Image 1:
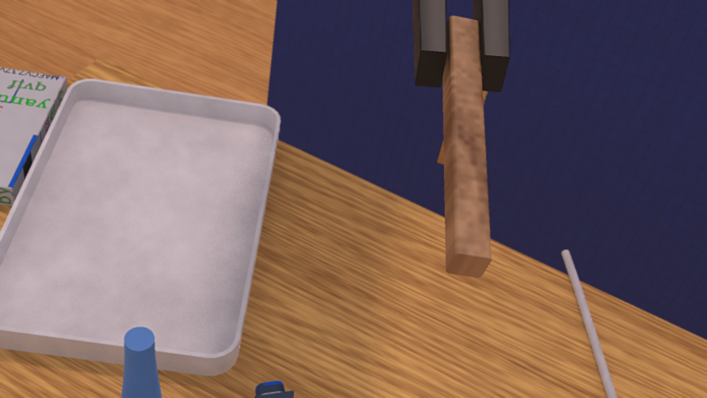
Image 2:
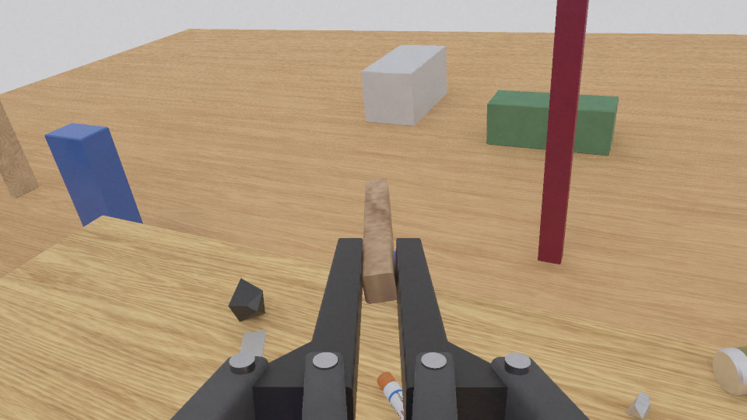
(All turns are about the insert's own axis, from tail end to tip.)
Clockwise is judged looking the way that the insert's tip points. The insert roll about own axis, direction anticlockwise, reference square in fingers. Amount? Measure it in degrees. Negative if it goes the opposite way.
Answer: 9.1
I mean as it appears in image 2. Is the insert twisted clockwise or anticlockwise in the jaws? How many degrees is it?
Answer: Anticlockwise, 9.1 deg
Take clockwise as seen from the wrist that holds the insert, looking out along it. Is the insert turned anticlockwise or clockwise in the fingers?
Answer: Anticlockwise
